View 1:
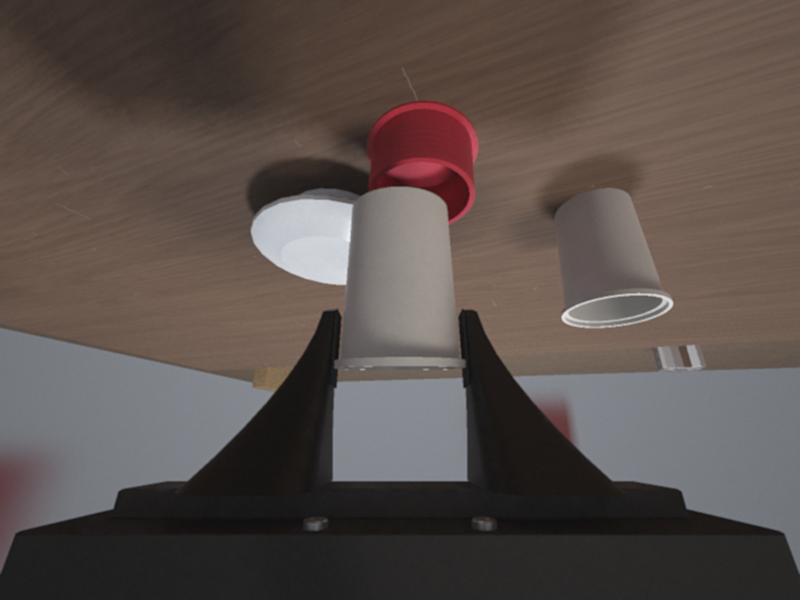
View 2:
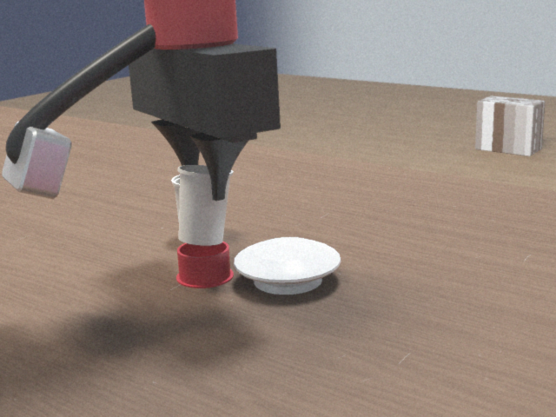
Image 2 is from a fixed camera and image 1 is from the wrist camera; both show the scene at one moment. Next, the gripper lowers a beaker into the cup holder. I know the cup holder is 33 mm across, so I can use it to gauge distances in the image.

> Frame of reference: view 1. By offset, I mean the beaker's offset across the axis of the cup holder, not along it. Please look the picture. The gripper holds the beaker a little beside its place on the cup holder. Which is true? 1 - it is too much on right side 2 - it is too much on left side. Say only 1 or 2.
2
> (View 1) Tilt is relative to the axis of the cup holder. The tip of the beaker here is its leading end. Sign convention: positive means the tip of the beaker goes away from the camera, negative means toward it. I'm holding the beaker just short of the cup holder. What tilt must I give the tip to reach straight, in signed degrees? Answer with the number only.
10
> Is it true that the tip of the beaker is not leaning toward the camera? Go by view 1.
No
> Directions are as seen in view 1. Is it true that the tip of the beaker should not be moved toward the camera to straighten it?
Yes
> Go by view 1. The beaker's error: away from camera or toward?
Toward the camera.
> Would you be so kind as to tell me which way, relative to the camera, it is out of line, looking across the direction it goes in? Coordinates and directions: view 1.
Toward the camera
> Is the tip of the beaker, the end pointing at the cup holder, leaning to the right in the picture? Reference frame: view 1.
No
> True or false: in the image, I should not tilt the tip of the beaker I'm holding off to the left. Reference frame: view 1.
True
